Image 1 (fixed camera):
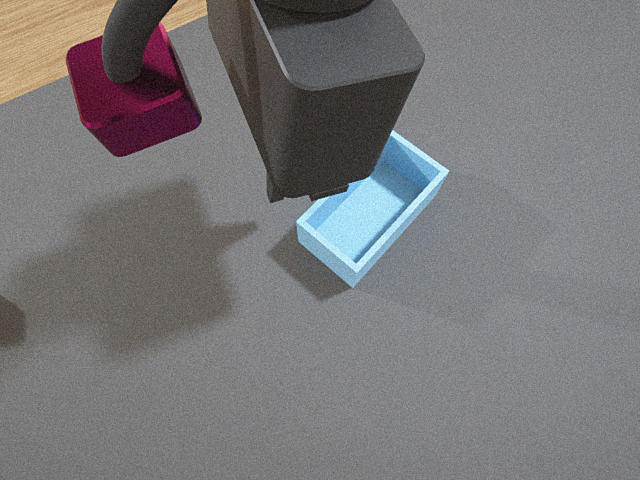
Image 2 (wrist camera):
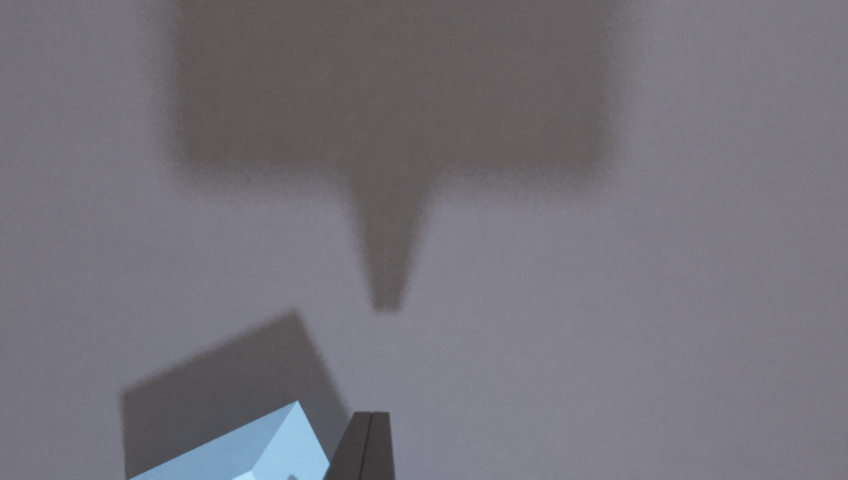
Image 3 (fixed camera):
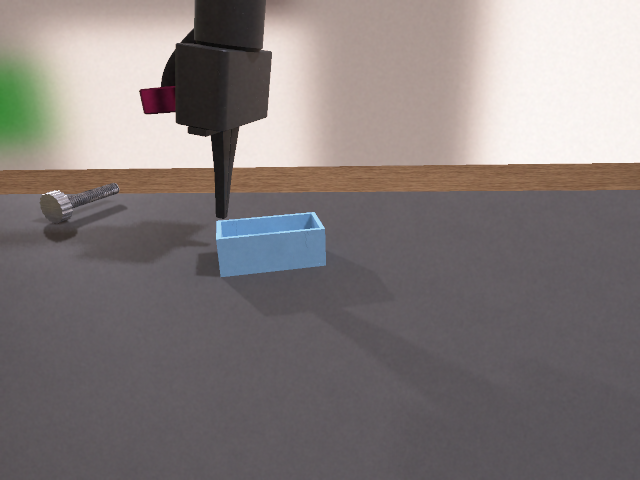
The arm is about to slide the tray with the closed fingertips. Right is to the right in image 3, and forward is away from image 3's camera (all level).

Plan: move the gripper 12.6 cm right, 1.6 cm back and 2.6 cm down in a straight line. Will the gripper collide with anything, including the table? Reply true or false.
true
